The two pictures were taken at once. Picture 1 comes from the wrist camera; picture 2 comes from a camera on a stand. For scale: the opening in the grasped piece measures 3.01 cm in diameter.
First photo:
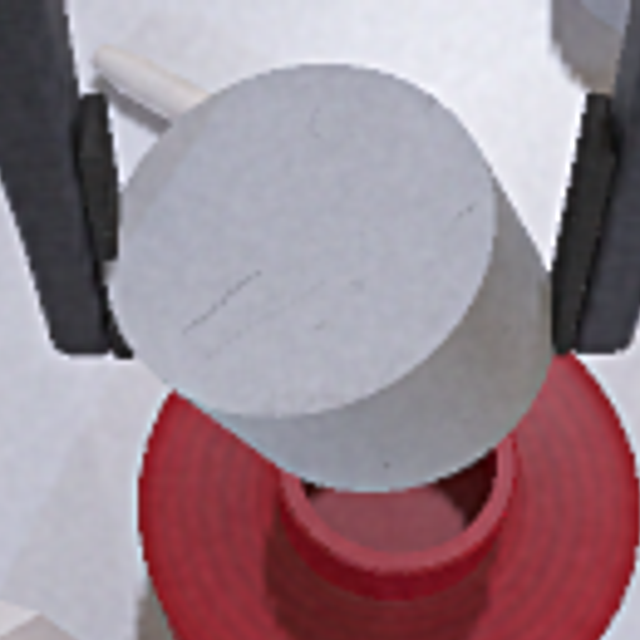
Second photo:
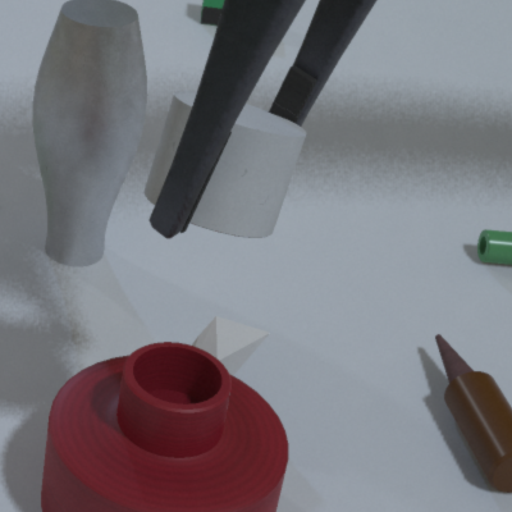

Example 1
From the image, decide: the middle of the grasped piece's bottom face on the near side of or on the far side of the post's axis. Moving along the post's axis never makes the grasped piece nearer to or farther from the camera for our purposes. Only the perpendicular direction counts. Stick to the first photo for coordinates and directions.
near side
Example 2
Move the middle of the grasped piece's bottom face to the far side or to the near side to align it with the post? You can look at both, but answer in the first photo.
far side
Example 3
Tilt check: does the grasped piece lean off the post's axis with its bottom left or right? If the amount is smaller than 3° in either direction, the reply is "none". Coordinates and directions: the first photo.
right
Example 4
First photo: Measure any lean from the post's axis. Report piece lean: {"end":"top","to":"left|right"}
{"end":"top","to":"left"}
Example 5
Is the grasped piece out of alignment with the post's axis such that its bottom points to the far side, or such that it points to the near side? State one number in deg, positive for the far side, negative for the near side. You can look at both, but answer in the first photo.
3
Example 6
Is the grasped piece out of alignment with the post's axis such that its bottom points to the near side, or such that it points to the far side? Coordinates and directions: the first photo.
far side
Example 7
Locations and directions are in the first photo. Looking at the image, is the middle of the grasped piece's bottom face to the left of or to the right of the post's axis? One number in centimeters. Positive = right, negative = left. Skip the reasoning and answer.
-0.34
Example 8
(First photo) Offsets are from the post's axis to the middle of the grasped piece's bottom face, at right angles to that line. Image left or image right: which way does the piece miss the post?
Image left
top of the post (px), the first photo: (397, 460)
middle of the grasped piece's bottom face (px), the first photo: (382, 331)
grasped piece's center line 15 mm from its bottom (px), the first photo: (333, 277)
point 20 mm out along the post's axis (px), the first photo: (406, 410)
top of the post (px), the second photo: (177, 374)
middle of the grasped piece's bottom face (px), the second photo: (207, 211)
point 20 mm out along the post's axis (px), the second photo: (187, 312)
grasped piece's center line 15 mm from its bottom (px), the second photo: (226, 154)
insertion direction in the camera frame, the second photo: [-0.07, 0.87, 0.49]
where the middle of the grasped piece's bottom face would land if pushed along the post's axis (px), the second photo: (181, 366)
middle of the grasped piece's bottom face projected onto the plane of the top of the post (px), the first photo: (367, 468)
